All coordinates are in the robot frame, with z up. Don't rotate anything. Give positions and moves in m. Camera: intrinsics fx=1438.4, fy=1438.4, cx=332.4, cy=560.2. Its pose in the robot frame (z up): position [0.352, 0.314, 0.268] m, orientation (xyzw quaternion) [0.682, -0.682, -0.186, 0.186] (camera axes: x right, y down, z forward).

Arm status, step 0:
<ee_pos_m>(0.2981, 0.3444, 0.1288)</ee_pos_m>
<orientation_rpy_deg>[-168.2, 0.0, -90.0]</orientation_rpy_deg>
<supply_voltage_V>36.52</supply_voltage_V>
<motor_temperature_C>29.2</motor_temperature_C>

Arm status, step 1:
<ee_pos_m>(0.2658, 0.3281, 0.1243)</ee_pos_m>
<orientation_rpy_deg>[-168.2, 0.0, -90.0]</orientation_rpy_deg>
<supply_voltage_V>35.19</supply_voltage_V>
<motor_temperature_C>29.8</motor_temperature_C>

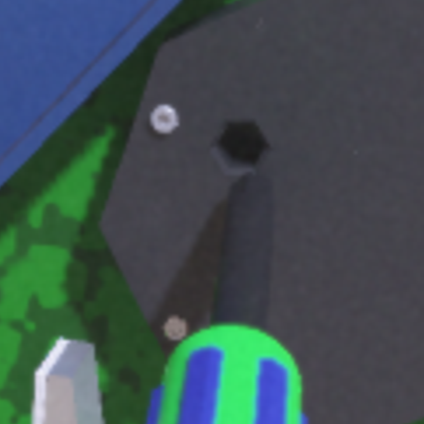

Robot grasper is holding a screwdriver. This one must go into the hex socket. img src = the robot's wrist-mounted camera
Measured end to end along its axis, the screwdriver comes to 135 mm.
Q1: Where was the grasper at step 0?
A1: (0.2981, 0.3444, 0.1288)
